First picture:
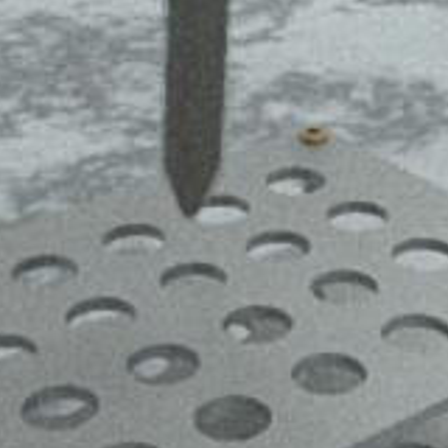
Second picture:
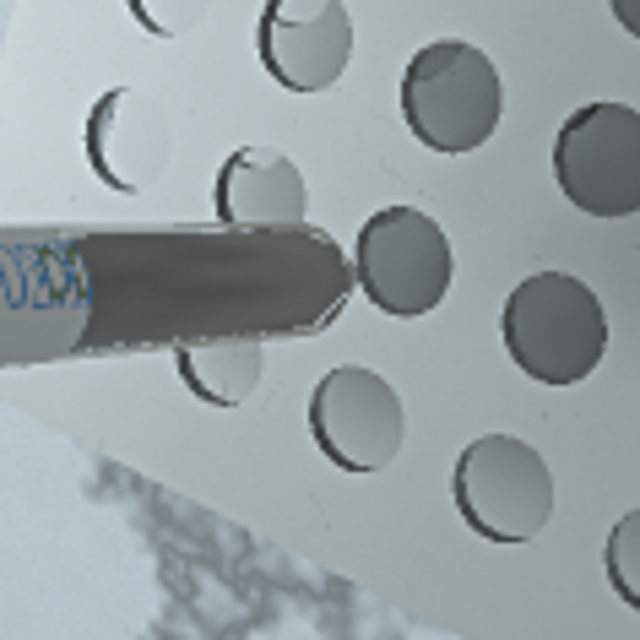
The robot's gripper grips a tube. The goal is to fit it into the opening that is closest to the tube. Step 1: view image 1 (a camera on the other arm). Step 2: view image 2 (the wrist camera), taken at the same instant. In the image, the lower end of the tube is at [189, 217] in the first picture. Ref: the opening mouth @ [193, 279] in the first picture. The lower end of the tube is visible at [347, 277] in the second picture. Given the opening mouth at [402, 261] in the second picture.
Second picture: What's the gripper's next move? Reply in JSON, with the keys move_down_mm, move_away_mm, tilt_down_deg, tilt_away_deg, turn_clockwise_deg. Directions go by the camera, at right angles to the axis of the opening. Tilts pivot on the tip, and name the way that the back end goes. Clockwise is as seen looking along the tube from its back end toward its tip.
{"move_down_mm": 0.0, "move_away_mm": 0.3, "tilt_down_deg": 6, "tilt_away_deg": 3, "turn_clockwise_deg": 0}
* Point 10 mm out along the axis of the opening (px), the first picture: [190, 227]
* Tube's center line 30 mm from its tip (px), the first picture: [196, 56]
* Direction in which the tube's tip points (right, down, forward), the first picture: [-0.09, 0.84, 0.53]
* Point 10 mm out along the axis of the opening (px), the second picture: [354, 274]
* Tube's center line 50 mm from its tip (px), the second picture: [52, 293]
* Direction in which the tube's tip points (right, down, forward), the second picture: [0.39, -0.03, 0.92]
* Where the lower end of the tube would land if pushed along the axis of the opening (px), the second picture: [404, 261]
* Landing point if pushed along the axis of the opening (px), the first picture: [192, 280]
